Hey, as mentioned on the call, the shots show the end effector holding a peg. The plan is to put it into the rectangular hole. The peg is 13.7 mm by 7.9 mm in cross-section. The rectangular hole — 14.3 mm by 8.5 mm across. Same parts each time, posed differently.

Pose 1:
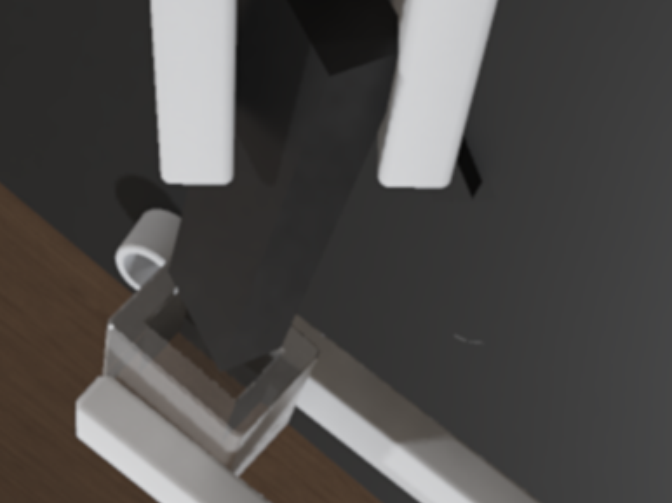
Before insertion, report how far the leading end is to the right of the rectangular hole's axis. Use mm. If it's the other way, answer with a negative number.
0
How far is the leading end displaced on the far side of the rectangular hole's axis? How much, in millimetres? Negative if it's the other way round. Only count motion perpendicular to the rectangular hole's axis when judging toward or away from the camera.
0
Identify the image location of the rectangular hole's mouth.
(214, 336)
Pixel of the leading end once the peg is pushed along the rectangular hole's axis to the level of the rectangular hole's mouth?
(216, 336)
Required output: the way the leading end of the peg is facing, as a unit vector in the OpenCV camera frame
[-0.15, 0.27, 0.95]

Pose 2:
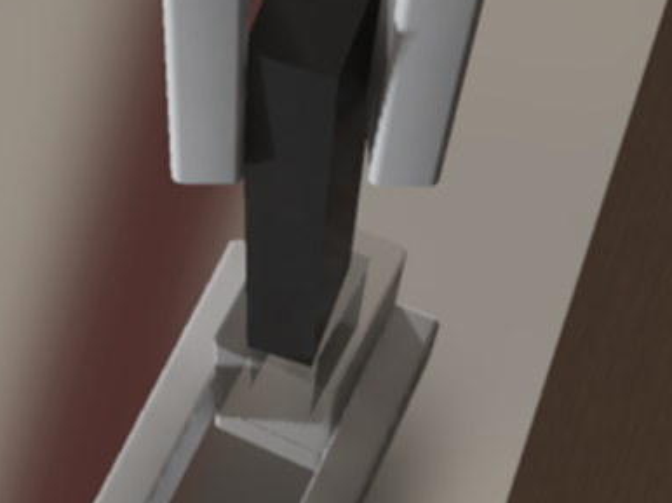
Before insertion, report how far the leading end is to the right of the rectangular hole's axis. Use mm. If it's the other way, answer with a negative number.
-1
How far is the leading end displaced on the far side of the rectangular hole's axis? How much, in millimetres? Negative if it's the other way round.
-3
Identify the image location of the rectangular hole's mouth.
(311, 294)
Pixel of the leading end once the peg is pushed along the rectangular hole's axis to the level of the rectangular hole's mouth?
(298, 314)
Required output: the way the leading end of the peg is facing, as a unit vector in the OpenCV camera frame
[0.03, 0.25, 0.97]

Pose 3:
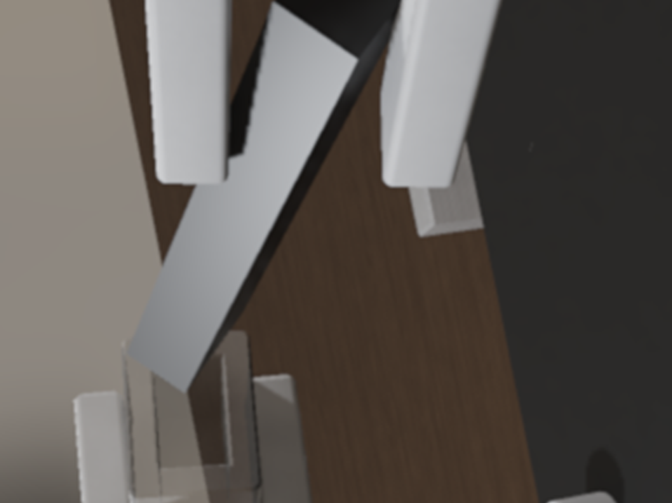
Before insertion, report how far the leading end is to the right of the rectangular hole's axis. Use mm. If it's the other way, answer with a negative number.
0
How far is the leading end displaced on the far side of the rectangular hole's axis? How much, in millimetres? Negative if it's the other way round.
5
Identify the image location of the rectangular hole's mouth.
(190, 411)
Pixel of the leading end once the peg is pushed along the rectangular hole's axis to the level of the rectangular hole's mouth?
(187, 376)
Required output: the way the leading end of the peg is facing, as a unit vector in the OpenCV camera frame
[-0.27, 0.34, 0.90]

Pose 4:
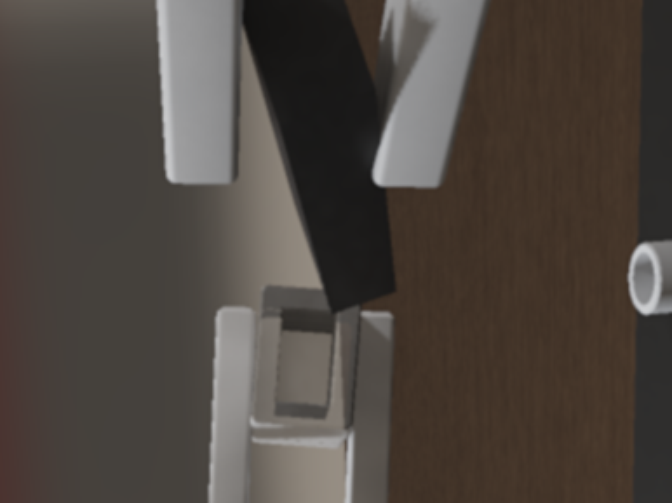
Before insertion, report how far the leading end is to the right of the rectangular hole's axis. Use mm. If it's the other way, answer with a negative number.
2
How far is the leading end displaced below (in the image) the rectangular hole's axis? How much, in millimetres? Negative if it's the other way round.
-2
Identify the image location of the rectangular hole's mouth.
(306, 356)
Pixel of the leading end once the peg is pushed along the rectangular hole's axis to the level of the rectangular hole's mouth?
(322, 342)
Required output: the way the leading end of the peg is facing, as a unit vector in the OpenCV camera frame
[0.16, 0.07, 0.99]

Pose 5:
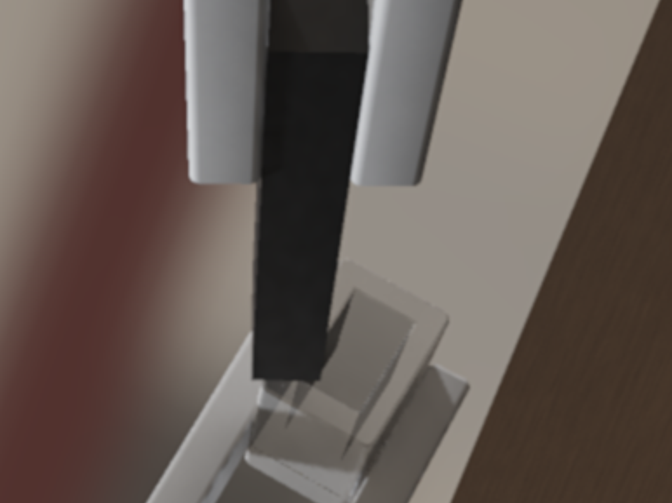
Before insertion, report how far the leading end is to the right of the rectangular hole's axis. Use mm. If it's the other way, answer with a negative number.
-9
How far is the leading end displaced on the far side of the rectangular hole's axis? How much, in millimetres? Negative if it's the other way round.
-5
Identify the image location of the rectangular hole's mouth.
(357, 349)
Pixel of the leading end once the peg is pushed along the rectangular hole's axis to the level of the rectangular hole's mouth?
(276, 366)
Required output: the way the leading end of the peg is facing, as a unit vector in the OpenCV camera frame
[0.00, 0.32, 0.95]

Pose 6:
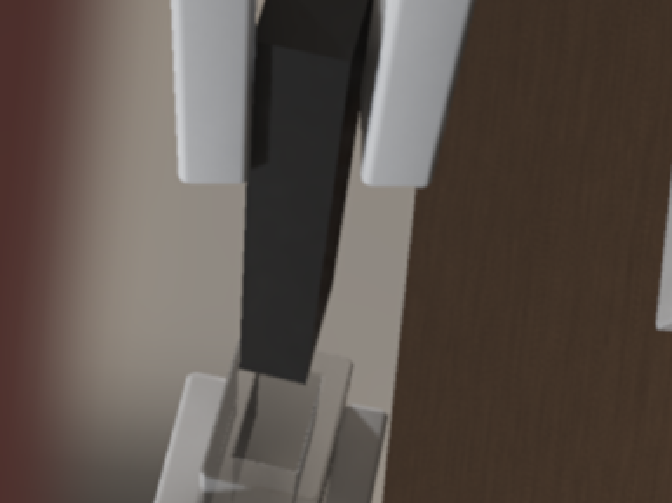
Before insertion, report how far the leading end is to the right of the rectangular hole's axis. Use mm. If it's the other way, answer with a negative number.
0
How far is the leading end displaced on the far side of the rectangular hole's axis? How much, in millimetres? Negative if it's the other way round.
0
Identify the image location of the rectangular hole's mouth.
(278, 415)
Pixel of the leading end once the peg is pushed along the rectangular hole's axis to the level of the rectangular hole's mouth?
(278, 415)
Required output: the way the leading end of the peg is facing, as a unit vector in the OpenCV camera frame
[0.00, 0.32, 0.95]

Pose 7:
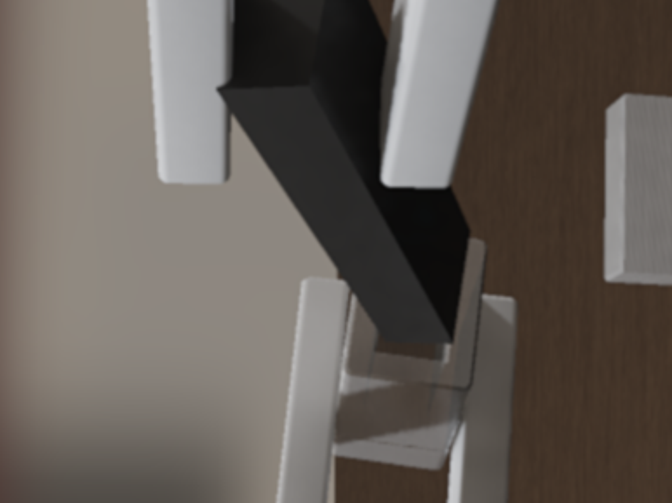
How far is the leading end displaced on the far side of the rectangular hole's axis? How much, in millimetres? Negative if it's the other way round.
-5
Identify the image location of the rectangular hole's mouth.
(417, 305)
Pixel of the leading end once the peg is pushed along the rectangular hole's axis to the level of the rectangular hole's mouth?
(413, 341)
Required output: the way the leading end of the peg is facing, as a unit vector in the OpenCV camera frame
[0.36, 0.20, 0.91]

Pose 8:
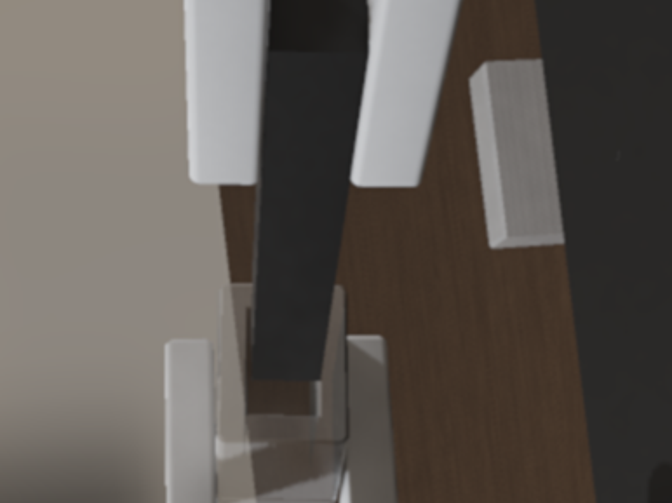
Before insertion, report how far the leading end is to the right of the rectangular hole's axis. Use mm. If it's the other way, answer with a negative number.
0
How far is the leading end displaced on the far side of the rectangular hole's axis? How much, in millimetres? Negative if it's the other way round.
0
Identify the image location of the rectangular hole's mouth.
(282, 360)
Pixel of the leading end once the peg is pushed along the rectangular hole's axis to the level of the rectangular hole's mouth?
(282, 360)
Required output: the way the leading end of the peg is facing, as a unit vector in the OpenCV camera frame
[0.00, 0.32, 0.95]
